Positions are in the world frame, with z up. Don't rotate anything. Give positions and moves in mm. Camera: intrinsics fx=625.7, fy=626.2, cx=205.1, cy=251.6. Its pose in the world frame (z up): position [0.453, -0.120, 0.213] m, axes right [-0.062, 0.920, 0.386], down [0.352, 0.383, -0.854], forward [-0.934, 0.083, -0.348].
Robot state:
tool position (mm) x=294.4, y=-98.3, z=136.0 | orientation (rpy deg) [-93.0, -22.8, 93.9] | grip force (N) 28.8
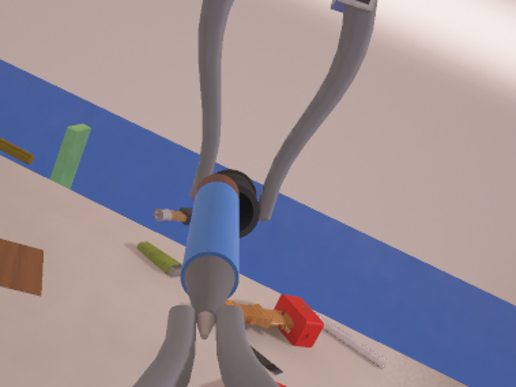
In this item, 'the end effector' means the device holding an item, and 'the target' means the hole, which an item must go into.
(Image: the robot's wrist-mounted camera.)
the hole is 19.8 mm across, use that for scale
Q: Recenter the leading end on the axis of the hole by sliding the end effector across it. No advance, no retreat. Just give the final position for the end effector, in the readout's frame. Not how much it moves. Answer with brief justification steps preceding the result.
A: Now at x=294.4, y=-98.3, z=136.0
Move by x=0.7, y=9.5, z=-5.9
x: 294.4 + 0.7 = 295.1
y: -98.3 + 9.5 = -88.8
z: 136.0 - 5.9 = 130.1
So: x=295.1, y=-88.8, z=130.1
